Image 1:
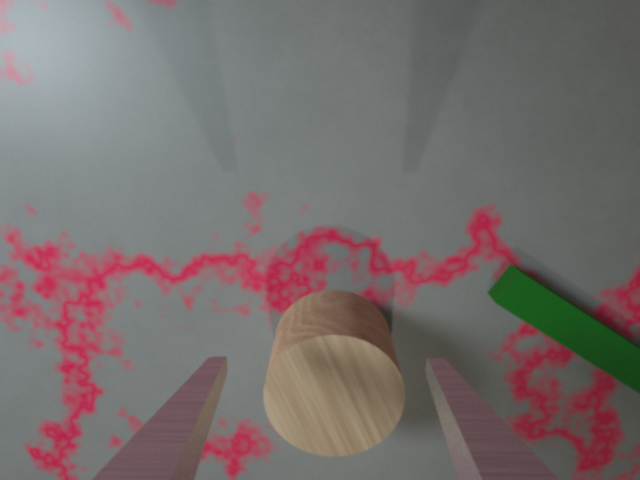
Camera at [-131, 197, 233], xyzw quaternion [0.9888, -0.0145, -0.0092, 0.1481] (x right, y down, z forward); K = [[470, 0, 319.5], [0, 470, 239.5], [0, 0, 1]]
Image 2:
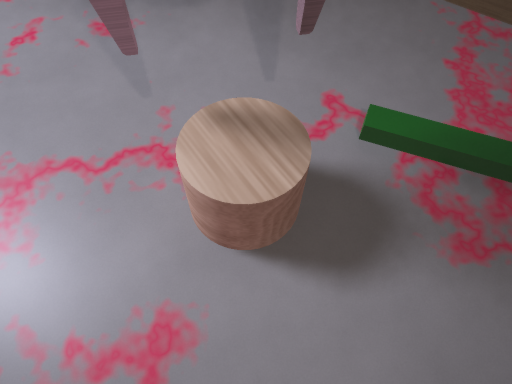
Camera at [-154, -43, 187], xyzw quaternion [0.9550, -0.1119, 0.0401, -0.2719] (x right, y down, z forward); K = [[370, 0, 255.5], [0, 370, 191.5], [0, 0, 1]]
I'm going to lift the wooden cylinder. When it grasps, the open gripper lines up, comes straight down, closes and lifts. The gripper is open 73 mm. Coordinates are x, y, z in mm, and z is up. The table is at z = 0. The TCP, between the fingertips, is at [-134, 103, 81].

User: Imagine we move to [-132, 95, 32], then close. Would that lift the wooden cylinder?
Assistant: No
